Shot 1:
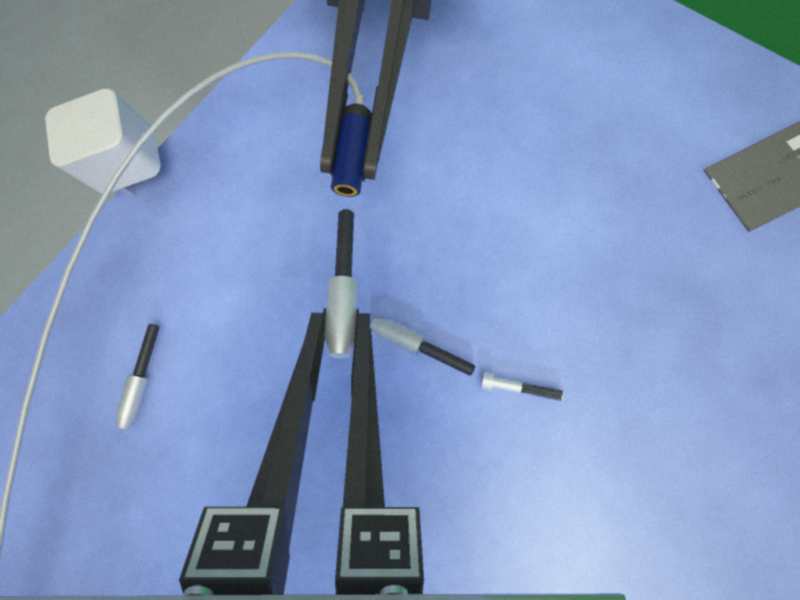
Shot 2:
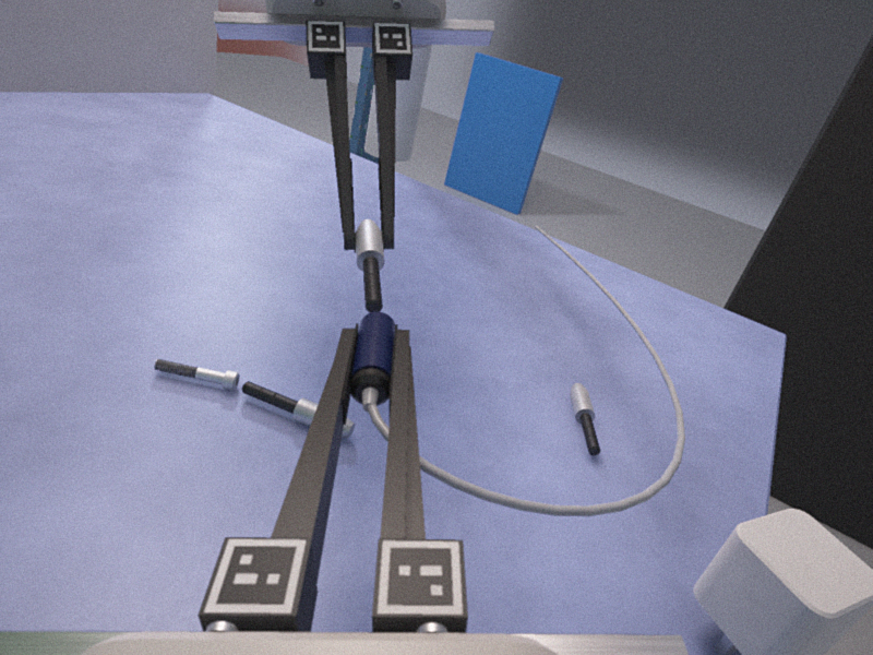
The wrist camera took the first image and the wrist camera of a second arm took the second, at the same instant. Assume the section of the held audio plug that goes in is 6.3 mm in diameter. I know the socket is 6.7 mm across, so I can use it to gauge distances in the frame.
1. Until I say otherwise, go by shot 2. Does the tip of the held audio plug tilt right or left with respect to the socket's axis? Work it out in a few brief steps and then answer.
Tip at [374, 308]
50 mm back along its center line: [368, 236]
If it were straight, that would be at [381, 249]
The difference has a component of 14.1 px left
At about 2.35 px/mm, that's 14.1 / 2.35 = 6.0 mm
Its rear end leans asin(6.0 / 50) = 7° that way, so its tip points right
Answer: right

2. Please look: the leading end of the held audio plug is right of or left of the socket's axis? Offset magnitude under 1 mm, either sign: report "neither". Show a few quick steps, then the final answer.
Tip at [374, 308], socket at [377, 326]
Gap along the axis ≈ 9.7 mm
Pushed straight in, it lands at [372, 322]
Its miss has a component of 5.8 px left
Scale that way ≈ 2.92 px/mm
Offset = 5.8 / 2.92 = 2.0 mm
Answer: left

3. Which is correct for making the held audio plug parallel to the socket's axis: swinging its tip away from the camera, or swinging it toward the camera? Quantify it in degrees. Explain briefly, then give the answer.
Tip at [374, 308]
50 mm back along its center line: [368, 236]
If it were straight, that would be at [381, 249]
The difference has a component of 11.8 px toward the camera
At about 2.15 px/mm, that's 11.8 / 2.15 = 5.5 mm
Its rear end leans asin(5.5 / 50) = 6° that way, so its tip points away from the camera
Answer: 6° toward

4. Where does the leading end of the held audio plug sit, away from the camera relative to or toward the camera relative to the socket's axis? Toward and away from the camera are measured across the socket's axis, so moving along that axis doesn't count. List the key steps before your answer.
Shot 2: tip at [374, 308], socket at [377, 326]
Shot 1: tip at [346, 211], socket at [345, 190]
Let g be the gap along the axis, d the offset away from shot 2's camera, and s the offset to the right in shot 2
s ≈ -2.0 mm
In shot 2 it looks 6.3 mm out along the axis: 0.54 g - 0.84 d - 0.01 s = 6.3
In shot 1 it looks 8.0 mm out along the axis: 0.9 g + 0.41 d + 0.1 s = 8.0
Solving: g = 9.7 mm, d = -1.3 mm
Answer: toward
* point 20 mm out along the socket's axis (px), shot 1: [338, 237]
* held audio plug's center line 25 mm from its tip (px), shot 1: [343, 269]
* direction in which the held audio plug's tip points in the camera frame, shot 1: [0.01, -0.93, 0.36]
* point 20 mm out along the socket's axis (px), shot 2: [380, 297]
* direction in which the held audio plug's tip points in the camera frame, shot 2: [0.13, 0.64, -0.76]
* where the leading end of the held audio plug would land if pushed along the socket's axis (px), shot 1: [349, 189]
